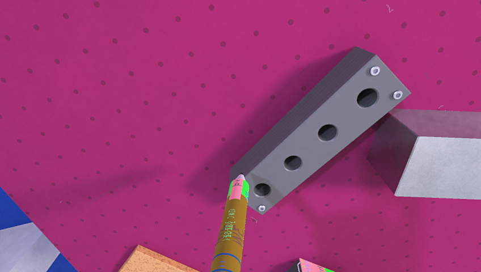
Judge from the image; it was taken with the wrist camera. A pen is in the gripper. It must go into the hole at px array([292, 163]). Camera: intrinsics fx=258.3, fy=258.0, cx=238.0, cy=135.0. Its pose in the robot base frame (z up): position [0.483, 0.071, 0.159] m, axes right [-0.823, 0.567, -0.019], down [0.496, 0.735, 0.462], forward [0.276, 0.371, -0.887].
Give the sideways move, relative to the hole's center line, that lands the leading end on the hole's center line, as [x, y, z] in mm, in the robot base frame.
[-25.8, 17.2, 0.0]

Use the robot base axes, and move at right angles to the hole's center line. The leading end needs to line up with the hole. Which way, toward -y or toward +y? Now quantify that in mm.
+y, 17.2 mm

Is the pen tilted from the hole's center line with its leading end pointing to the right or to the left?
Right

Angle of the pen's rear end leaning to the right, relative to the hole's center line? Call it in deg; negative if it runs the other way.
-3

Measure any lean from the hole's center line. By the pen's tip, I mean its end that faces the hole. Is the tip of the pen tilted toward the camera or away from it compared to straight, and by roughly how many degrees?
Away from the camera, 7°

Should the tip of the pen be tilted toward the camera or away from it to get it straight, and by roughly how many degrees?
Toward the camera, 7°

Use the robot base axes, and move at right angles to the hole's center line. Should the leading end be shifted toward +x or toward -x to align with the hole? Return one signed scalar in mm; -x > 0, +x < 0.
25.8

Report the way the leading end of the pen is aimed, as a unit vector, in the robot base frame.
[0.00, 0.14, -0.99]
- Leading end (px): [241, 173]
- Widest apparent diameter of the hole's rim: 18 px
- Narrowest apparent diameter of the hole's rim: 14 px
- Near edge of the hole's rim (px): [292, 156]
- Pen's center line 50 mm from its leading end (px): [231, 235]
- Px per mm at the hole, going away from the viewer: 1.4
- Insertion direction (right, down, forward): [0.02, -0.46, 0.89]
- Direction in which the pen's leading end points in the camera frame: [0.09, -0.35, 0.93]
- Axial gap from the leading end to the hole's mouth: 9.9 mm
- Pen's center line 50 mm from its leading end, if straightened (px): [240, 246]
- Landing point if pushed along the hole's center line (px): [241, 163]
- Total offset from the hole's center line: 31.0 mm
